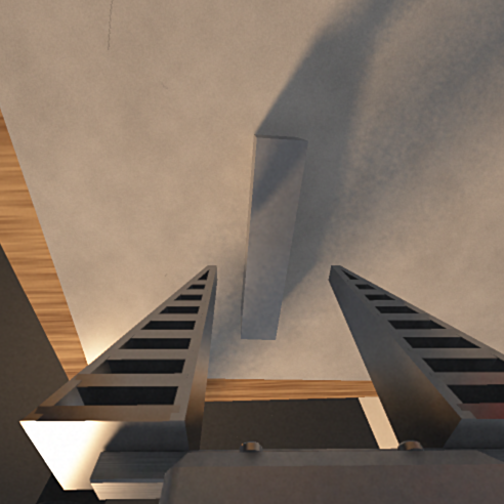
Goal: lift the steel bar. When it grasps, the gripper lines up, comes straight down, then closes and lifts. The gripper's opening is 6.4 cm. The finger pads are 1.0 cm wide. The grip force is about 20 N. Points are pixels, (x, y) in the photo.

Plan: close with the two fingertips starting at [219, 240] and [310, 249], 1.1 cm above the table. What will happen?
It's held firmly, and lifts cleanly.
